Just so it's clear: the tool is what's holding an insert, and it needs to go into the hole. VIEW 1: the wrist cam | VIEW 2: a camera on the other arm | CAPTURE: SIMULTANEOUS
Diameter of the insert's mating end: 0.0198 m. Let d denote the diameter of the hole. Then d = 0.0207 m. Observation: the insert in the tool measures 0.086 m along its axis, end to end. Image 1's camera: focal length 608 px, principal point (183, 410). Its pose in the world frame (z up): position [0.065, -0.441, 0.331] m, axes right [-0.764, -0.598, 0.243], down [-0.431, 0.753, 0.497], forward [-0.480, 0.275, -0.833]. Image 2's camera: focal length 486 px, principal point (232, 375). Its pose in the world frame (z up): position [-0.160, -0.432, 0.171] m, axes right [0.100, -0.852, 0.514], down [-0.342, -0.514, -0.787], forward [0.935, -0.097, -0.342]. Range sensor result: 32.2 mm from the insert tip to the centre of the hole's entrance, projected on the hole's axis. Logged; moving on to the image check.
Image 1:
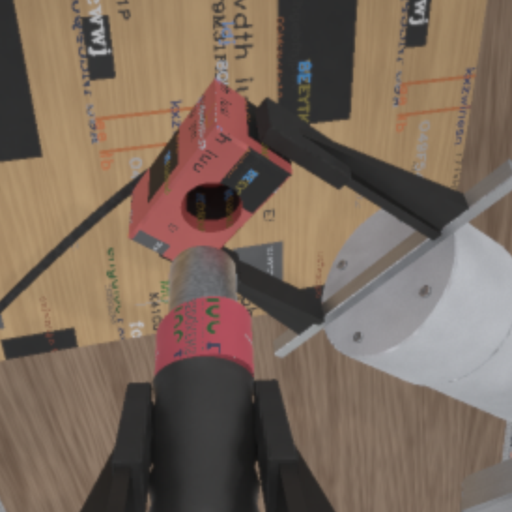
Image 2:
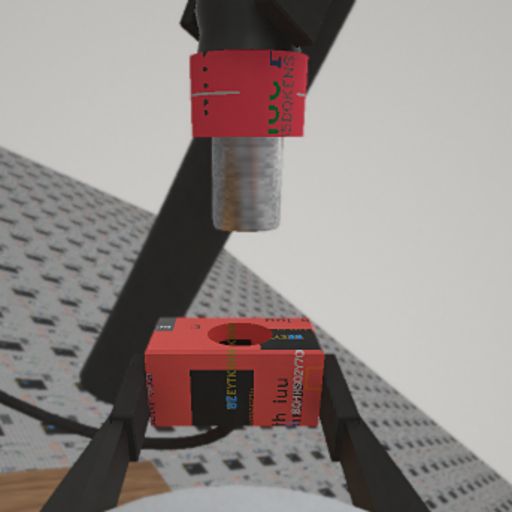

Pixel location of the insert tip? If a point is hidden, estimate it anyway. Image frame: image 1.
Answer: (202, 269)
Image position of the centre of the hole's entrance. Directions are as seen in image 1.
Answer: (211, 208)
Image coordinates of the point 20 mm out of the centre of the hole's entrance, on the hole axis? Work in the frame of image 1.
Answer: (212, 251)
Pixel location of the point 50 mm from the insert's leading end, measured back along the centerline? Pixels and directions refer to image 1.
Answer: (203, 411)
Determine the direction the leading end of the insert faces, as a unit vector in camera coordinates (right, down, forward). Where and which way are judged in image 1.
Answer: [0.01, -0.85, 0.53]
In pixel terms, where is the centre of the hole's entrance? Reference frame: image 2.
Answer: (239, 333)
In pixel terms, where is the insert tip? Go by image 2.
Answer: (246, 226)
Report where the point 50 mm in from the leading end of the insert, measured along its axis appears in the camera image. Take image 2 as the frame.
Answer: (249, 22)
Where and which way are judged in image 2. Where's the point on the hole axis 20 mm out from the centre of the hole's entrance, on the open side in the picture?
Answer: (240, 271)
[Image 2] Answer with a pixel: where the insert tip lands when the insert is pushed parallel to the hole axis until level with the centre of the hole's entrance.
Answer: (245, 328)
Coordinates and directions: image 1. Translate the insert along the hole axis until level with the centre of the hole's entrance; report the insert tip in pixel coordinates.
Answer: (202, 197)
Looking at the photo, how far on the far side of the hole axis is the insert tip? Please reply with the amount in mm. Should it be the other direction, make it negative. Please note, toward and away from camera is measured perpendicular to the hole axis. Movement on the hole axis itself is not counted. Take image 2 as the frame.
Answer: 5.2
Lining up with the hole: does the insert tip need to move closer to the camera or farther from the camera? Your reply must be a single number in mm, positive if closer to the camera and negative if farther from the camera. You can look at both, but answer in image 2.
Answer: 5.2
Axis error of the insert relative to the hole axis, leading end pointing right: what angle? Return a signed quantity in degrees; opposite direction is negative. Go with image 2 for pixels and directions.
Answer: 0
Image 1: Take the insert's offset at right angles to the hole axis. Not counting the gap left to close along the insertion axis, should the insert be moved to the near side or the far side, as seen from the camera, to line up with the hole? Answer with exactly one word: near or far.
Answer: far
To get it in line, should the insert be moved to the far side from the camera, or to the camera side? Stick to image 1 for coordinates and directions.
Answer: To the far side from the camera, 4.5 mm.
